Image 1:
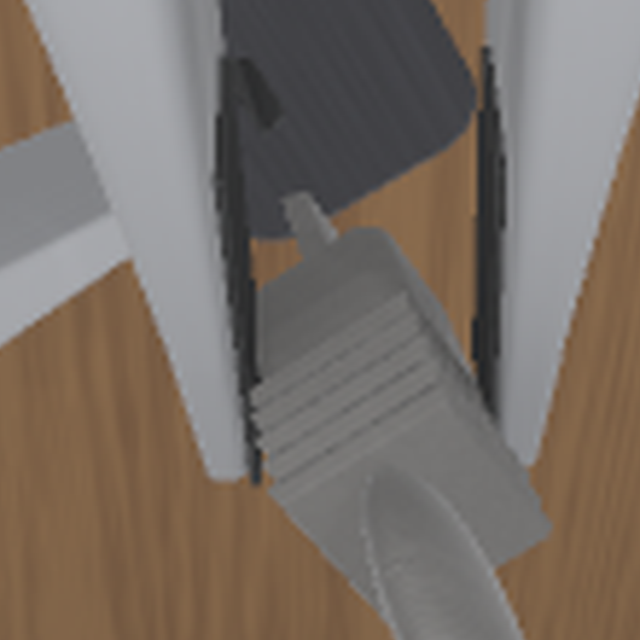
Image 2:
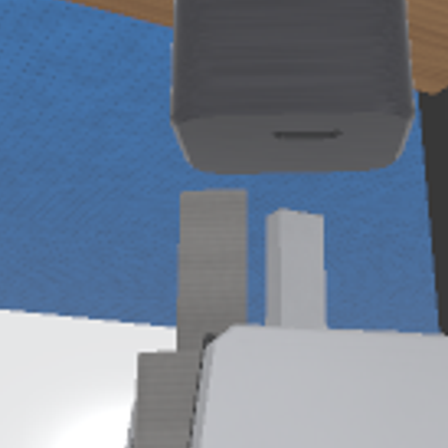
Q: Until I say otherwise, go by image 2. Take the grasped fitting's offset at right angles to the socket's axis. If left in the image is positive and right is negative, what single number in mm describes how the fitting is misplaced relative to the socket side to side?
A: +8.9 mm
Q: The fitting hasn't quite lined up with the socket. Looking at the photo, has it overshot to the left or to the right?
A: It has overshot to the left.
